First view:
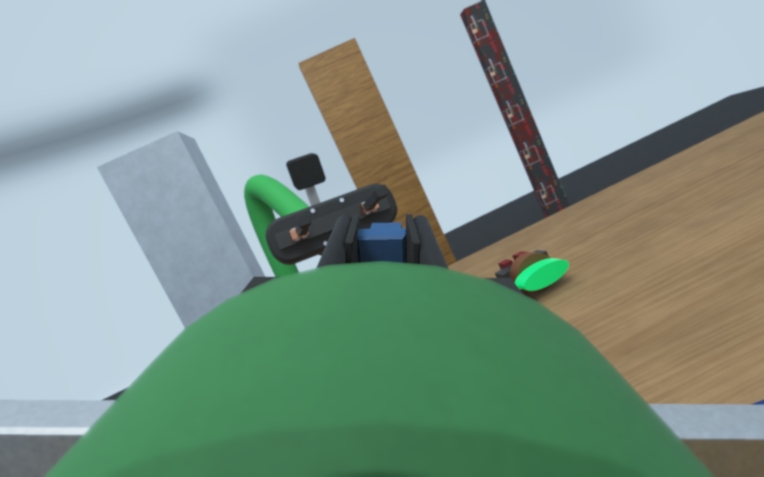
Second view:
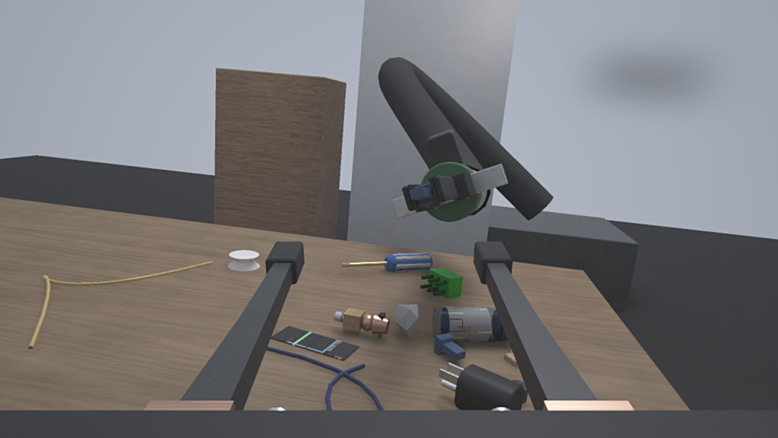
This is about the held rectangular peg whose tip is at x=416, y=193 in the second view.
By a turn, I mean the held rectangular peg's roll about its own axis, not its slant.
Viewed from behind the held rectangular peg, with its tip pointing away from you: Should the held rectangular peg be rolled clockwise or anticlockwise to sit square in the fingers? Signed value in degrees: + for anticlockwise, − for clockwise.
-3

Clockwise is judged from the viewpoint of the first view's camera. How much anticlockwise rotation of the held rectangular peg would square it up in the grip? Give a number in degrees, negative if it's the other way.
-3

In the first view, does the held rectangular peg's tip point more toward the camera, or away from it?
away
